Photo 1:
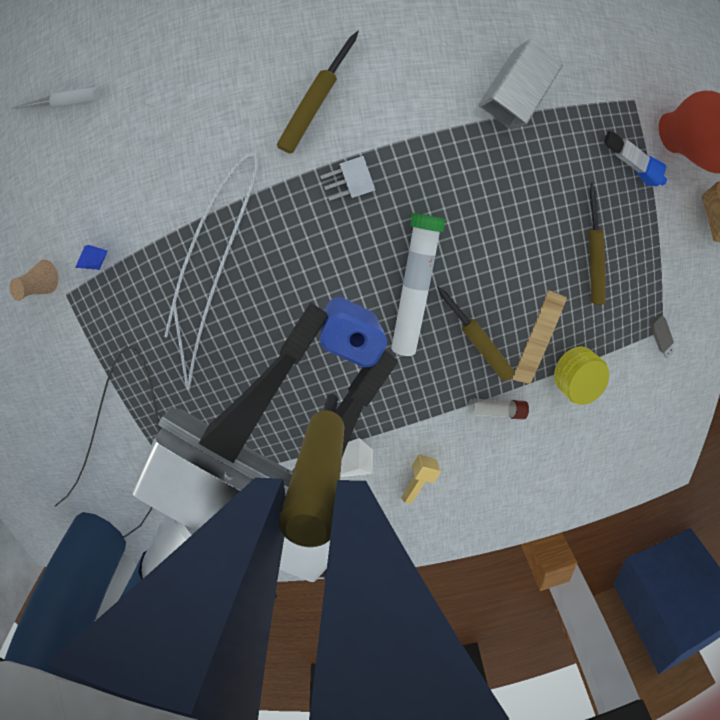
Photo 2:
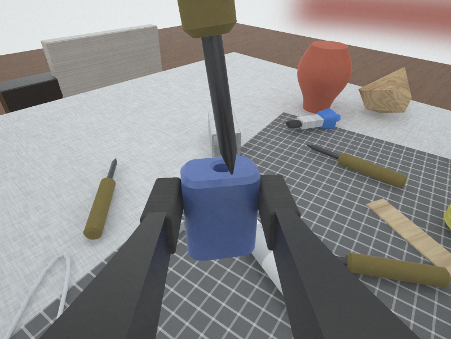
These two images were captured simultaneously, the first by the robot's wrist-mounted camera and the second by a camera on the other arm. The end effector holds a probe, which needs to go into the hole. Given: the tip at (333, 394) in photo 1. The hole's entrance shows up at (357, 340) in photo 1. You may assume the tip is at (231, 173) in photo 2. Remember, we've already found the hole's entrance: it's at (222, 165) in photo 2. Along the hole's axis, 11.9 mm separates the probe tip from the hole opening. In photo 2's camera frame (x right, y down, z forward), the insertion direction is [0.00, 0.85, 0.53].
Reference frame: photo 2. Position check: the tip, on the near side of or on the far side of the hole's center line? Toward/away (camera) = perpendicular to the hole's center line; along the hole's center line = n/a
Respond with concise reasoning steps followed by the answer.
Photo 2: tip at (231, 173), hole at (222, 165)
Photo 1: tip at (333, 394), hole at (357, 340)
Let g be the gap along the axis, d the offset away from photo 2's camera, and s the offset to the right in photo 2
s ≈ 3.3 mm
In photo 2 it looks -2.5 mm out along the axis: 0.86 g + 0.52 d - 0.01 s = -2.5
In photo 1 it looks 21.4 mm out along the axis: 0.31 g - 0.62 d + 0.72 s = 21.4
Solving: g = 12.0 mm, d = -24.7 mm
Final answer: near side
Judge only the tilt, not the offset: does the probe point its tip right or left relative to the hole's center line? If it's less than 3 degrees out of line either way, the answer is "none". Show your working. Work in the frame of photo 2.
Tip at (231, 173)
30 mm back along its center line: (216, 71)
If it were straight, that would be at (233, 71)
The difference has a component of 17.0 px left
At about 3.97 px/mm, that's 17.0 / 3.97 = 4.3 mm
Its rear end leans asin(4.3 / 30) = 8° that way, so its tip points right
Final answer: right
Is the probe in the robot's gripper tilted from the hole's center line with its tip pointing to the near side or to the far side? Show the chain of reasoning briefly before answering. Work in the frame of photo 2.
If it were straight, the probe would be seen about 57° from end-on
It's seen about 62° from end-on
Its rear end leans 62 - 57 = 5° to the far side, so its tip points to the near side
Final answer: near side
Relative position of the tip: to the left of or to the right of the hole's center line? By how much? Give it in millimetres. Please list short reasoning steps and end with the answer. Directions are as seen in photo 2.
Tip at (231, 173), hole at (222, 165)
Gap along the axis ≈ 11.9 mm
Pushed straight in, it lands at (231, 205)
Its miss has a component of 9.2 px right
Scale that way ≈ 2.78 px/mm
Offset = 9.2 / 2.78 = 3.3 mm
Final answer: 3.3 mm right
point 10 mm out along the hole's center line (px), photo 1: (358, 347)
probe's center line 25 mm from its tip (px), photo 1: (329, 412)
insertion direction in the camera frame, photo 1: [-0.08, -0.35, 0.93]
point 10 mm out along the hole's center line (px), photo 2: (222, 142)
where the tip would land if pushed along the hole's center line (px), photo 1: (332, 383)
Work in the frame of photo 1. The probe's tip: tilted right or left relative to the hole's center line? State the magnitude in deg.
3 degrees right
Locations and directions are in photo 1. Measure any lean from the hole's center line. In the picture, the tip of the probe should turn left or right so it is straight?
left
